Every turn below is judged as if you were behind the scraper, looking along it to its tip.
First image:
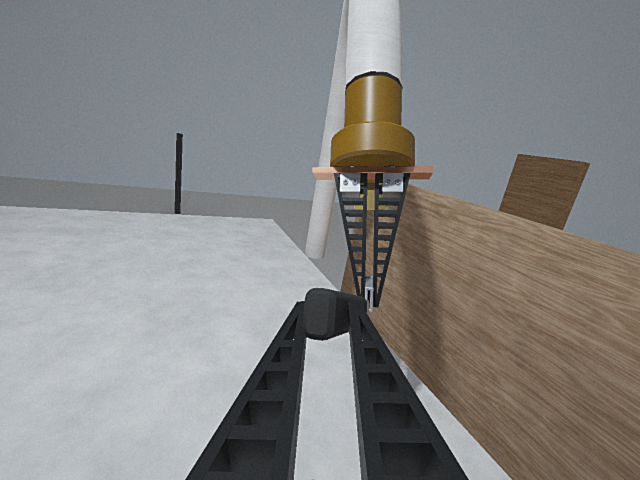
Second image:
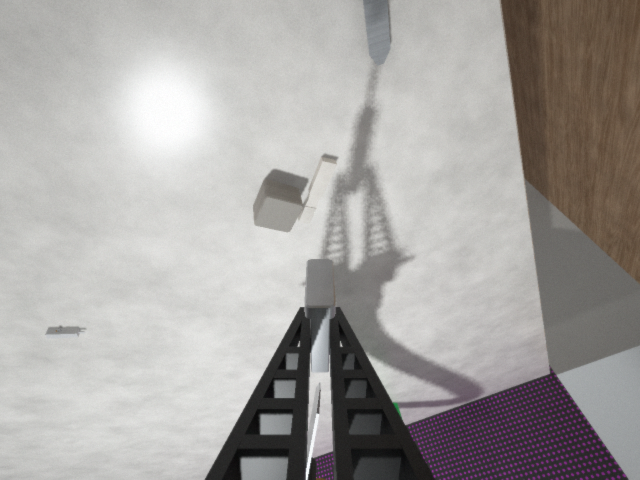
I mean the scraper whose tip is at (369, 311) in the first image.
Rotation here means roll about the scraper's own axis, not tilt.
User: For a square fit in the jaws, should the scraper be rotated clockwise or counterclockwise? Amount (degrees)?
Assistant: counterclockwise, 4°
